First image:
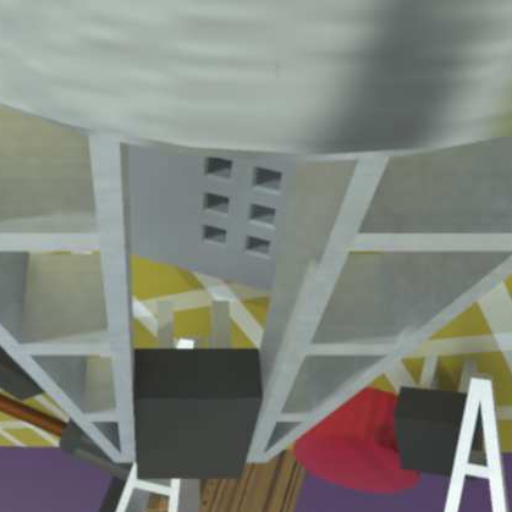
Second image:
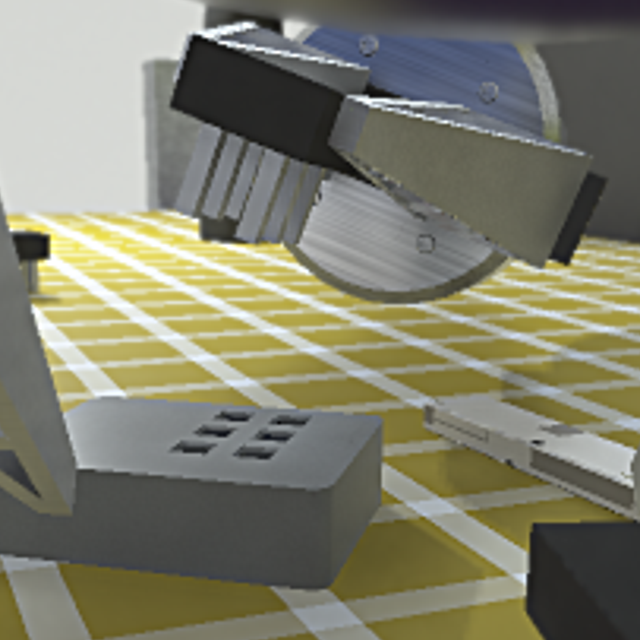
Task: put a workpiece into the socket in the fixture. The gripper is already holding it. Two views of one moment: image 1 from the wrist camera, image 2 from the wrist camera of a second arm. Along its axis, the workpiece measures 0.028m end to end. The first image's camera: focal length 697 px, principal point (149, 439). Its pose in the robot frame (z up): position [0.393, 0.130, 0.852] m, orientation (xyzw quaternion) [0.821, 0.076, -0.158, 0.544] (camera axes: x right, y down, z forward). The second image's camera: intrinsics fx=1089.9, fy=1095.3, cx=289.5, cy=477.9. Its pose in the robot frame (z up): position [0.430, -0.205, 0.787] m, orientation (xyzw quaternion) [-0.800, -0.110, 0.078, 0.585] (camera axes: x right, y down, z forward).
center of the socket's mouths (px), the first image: (239, 210)
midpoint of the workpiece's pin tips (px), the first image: (189, 338)
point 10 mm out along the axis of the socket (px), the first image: (227, 241)
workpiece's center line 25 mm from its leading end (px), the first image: (192, 432)
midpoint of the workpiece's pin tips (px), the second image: (239, 228)
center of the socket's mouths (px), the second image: (244, 433)
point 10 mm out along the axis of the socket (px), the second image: (243, 382)
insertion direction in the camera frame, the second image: [0.00, 0.95, 0.30]
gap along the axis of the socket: 38.9 mm
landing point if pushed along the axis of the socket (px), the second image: (241, 434)
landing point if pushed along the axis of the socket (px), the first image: (238, 213)

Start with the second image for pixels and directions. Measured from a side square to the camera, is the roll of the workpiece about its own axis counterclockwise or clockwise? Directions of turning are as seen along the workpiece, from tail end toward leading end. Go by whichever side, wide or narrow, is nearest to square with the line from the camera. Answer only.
clockwise

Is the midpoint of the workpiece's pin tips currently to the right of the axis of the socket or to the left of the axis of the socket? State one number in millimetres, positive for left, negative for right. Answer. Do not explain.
0.5

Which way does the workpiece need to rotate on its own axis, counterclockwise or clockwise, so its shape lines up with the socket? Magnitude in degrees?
counterclockwise, 2 degrees

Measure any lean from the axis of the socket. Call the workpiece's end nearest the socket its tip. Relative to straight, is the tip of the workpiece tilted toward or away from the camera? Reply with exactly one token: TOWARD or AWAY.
AWAY

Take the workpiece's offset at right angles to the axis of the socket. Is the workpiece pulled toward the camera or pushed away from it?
pulled

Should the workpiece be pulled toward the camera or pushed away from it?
pushed

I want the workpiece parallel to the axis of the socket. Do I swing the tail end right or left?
left

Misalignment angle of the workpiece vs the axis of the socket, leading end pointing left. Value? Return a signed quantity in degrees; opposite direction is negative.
21

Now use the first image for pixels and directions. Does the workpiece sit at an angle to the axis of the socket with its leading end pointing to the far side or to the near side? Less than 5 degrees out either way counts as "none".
far side
